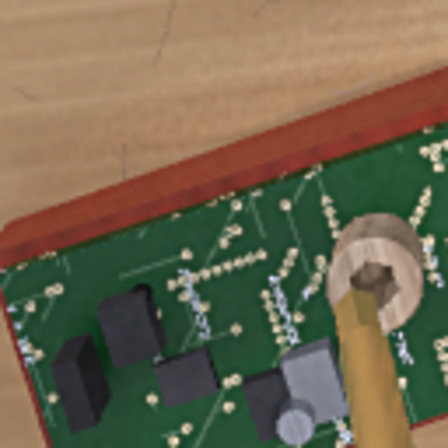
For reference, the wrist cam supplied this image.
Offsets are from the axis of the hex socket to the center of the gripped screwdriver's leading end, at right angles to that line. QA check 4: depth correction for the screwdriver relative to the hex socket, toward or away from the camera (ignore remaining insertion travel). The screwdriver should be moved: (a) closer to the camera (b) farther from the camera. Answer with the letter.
b

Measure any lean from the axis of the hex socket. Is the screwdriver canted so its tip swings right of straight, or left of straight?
Left

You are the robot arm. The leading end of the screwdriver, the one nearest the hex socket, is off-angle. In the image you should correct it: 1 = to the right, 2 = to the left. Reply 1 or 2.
1

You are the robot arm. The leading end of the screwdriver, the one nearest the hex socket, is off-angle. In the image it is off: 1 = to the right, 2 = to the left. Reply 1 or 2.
2

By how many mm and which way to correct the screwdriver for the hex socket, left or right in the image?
1.8 mm right

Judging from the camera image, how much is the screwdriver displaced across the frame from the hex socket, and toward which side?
1.8 mm toward the left
